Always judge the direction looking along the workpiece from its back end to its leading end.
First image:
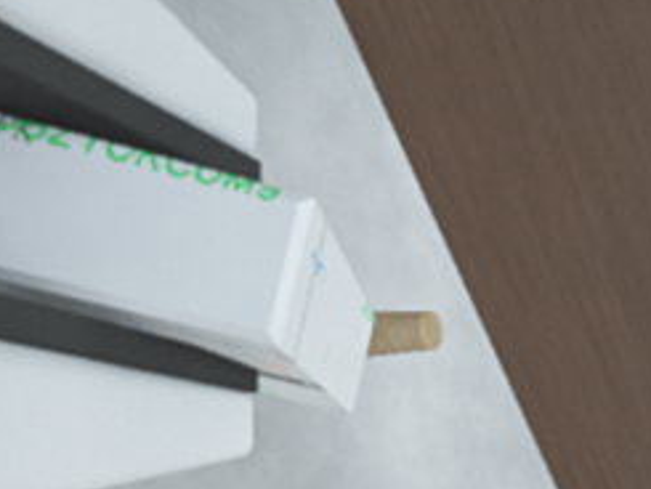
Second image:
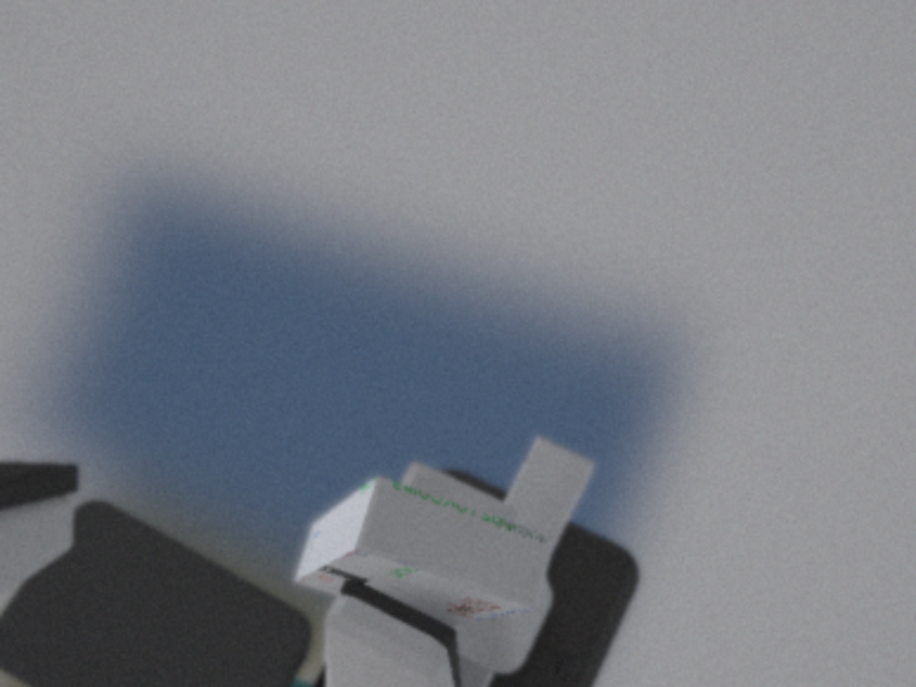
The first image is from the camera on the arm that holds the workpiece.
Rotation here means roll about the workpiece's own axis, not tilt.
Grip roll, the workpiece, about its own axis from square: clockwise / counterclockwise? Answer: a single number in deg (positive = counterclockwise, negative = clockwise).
-12
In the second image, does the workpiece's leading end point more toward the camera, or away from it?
toward
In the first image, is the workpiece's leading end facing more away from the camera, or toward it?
away
